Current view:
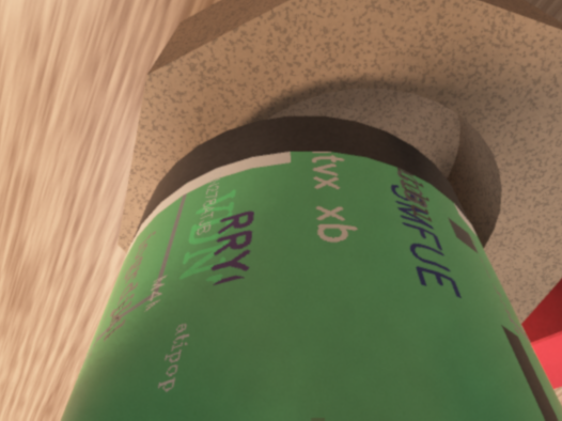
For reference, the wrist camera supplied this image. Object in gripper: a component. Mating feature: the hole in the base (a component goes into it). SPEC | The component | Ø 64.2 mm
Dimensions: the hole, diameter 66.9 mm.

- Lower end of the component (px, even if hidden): (302, 251)
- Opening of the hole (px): (356, 219)
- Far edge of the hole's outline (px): (363, 314)
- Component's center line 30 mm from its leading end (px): (308, 388)
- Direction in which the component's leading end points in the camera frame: [-0.01, -0.54, 0.84]
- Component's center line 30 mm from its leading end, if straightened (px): (308, 388)
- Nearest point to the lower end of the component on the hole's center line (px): (365, 265)
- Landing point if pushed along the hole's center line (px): (300, 206)
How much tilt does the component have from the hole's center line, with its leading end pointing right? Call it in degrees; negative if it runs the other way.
0
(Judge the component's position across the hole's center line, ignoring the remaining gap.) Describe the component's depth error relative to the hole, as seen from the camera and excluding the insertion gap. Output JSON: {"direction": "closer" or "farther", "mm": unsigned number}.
{"direction": "closer", "mm": 5.7}
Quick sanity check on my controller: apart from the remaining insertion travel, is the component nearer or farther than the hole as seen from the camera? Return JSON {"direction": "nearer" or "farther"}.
{"direction": "nearer"}
